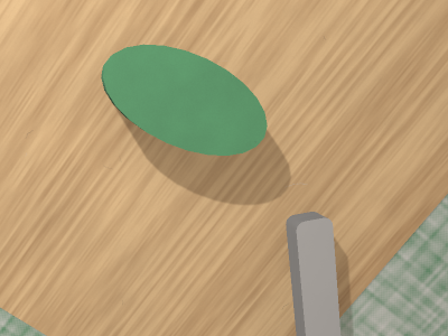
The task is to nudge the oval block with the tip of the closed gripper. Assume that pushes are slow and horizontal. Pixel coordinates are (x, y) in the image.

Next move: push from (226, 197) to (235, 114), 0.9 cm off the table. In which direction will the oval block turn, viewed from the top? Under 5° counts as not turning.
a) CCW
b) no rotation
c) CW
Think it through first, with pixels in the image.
In the image, it goes mostly up.
The center of mass is at (182, 101).
The push's line passes right of the center of mass.
Pushing up, right of the center of mass, turns it counterclockwise.
Answer: a
